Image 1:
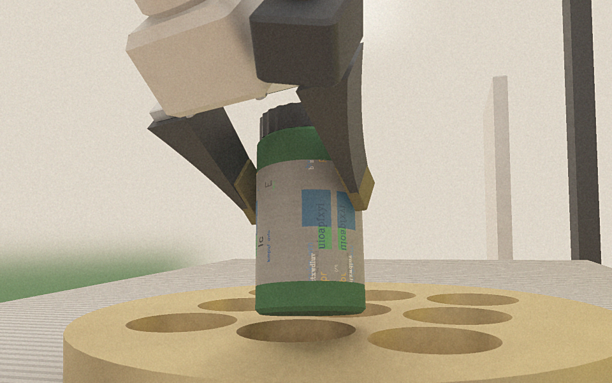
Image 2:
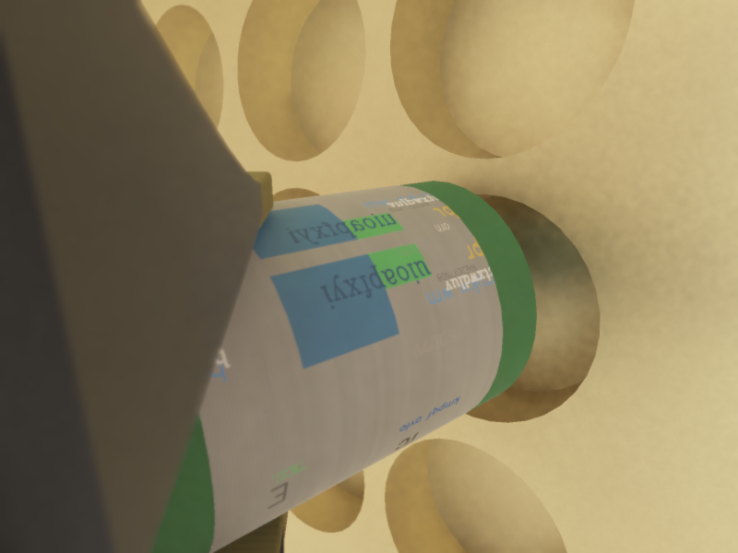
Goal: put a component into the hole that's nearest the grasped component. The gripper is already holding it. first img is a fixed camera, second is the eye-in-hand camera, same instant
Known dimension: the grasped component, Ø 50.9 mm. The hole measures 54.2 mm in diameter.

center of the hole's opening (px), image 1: (296, 329)
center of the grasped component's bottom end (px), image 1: (310, 313)
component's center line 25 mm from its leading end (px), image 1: (309, 259)
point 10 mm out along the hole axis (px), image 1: (295, 307)
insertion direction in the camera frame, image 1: [0.01, 1.00, -0.05]
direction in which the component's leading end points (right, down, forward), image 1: [0.01, 0.97, -0.26]
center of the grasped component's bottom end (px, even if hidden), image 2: (444, 291)
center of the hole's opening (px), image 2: (477, 310)
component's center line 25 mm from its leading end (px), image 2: (358, 319)
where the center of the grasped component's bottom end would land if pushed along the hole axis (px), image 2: (458, 287)
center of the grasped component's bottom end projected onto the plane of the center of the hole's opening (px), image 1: (310, 328)
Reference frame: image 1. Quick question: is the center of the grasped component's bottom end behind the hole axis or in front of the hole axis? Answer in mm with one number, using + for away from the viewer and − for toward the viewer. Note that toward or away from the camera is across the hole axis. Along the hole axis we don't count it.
2.9
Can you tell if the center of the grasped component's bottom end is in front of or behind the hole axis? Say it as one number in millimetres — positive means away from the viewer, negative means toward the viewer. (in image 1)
2.9
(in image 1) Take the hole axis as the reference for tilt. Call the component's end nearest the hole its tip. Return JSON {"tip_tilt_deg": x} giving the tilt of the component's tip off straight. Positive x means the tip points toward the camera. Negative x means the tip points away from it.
{"tip_tilt_deg": 12}
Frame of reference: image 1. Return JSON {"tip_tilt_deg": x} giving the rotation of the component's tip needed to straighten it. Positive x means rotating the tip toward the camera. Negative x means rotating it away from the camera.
{"tip_tilt_deg": -12}
